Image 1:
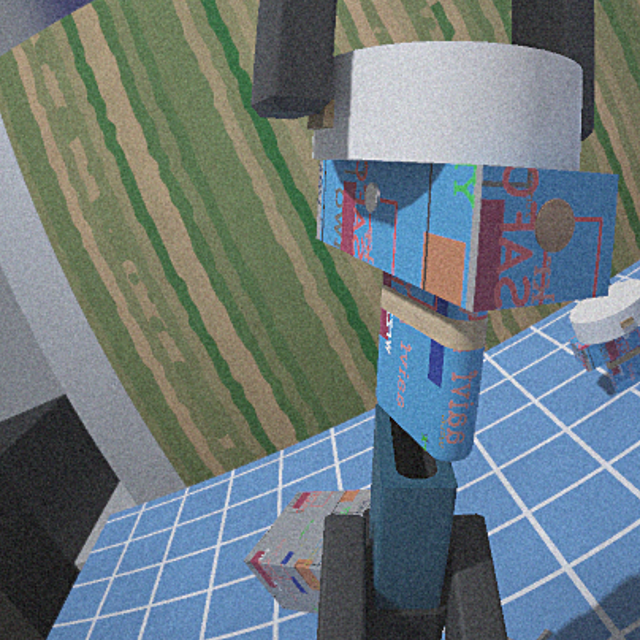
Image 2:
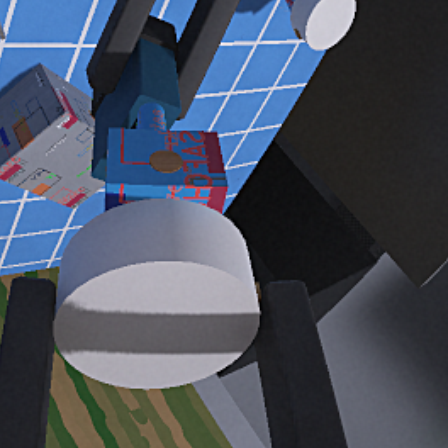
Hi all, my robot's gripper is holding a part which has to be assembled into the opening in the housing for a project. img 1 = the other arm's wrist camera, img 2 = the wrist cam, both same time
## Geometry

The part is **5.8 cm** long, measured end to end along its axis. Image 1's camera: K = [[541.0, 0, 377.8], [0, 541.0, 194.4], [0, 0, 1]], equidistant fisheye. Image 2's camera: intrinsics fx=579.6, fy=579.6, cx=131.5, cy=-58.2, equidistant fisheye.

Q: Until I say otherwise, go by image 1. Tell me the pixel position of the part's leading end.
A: (419, 425)
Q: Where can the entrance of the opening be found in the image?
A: (411, 440)
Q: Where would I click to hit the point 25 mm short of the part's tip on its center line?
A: (430, 284)
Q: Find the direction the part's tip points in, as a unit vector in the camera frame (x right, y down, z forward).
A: [-0.05, 1.00, 0.05]
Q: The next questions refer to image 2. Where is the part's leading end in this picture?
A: (147, 142)
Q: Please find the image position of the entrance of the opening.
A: (134, 145)
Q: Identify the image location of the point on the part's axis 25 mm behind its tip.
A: (150, 212)
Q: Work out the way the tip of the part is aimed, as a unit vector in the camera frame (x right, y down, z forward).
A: [-0.01, -0.36, 0.93]
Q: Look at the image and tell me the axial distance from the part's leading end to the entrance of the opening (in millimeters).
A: 7
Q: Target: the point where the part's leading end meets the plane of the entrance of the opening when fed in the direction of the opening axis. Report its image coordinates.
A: (146, 124)
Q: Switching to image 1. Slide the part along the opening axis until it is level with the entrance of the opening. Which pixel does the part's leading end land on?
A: (416, 461)
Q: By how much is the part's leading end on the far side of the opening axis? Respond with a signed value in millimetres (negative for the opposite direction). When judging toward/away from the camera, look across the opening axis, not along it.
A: -8
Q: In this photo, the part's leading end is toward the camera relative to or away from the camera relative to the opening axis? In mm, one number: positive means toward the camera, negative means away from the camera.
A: +8
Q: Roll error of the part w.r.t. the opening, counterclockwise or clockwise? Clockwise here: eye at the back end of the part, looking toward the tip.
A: Counterclockwise
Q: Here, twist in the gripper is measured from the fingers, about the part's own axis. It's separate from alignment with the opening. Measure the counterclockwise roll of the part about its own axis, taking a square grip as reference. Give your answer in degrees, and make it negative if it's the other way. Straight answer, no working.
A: 0
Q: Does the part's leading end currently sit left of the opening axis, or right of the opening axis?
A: Right
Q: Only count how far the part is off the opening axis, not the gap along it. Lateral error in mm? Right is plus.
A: 1 mm
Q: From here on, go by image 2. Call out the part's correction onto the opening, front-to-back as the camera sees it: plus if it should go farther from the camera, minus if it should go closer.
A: +7 mm
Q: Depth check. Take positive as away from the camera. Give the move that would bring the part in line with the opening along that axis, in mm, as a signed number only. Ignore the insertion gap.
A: +7
